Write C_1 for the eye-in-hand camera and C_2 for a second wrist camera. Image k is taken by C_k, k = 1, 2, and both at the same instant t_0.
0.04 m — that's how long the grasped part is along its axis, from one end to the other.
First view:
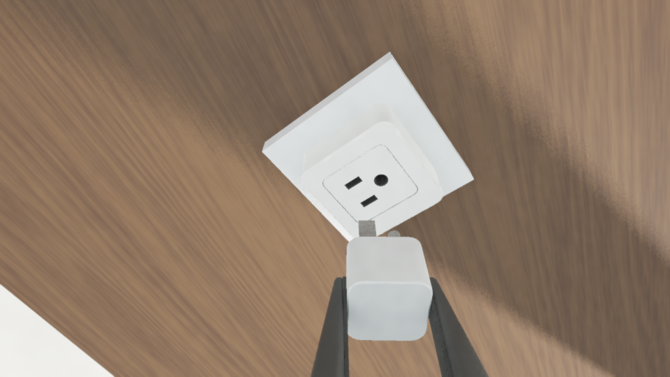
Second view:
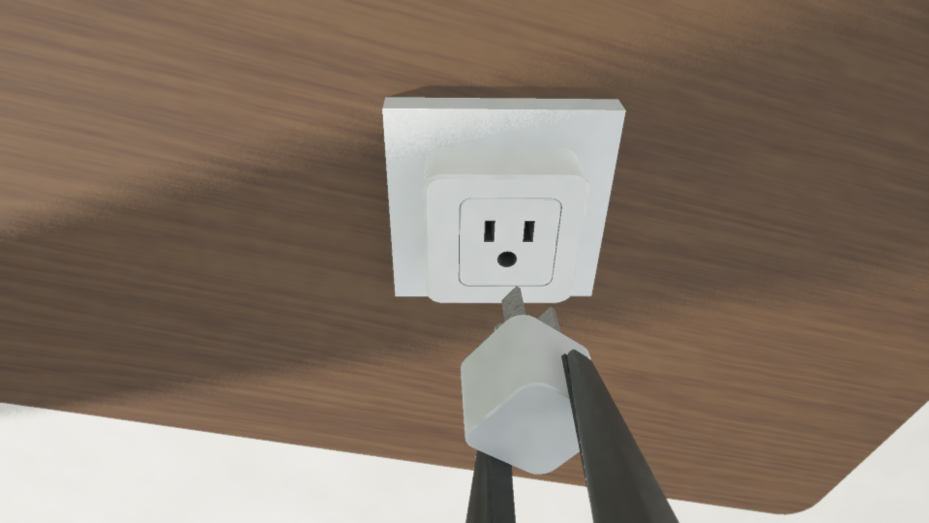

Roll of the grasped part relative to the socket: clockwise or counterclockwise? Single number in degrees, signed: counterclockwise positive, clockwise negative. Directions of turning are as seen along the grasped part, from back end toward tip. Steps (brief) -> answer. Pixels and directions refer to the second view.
Across its tip, its midline runs from [497, 332] to [535, 296]
Matched to the socket, that would run from [513, 336] to [517, 292]
So it's rolled about 37° clockwise
Answer: -37
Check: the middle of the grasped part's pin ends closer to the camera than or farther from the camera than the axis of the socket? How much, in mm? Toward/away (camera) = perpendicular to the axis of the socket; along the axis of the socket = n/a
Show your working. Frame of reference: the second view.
The second view: tip at [515, 315], socket at [508, 244]
The first view: tip at [378, 234], socket at [370, 186]
Let g be the gap along the axis, d the offset away from the second view's camera, and s the offset to the right in the second view
s ≈ -0.8 mm
In the second view it looks 19.8 mm out along the axis: 0.56 g + 0.83 d = 19.8
In the first view it looks 19.0 mm out along the axis: 0.56 g - 0.52 d - 0.64 s = 19.0
Solving: g = 33.9 mm, d = 1.0 mm
Answer: Farther, 1.0 mm
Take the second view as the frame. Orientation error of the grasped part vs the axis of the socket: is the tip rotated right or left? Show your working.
Tip at [515, 315]
30 mm back along its center line: [531, 399]
If it were straight, that would be at [527, 398]
The difference has a component of 3.7 px right
At about 4.21 px/mm, that's 3.7 / 4.21 = 0.9 mm
Its back end leans asin(0.9 / 30) = 2° that way, so its tip points left
Answer: Left
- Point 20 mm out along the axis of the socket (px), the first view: [373, 212]
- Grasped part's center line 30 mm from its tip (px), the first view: [385, 290]
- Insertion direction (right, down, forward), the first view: [0.01, -0.56, 0.83]
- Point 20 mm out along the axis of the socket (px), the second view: [513, 281]
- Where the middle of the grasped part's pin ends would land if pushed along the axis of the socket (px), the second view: [506, 247]
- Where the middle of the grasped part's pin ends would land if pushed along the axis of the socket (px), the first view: [372, 186]
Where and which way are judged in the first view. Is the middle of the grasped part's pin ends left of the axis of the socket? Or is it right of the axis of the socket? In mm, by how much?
Right, 1.1 mm
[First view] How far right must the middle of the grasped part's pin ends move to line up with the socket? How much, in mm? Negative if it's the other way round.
-1.1
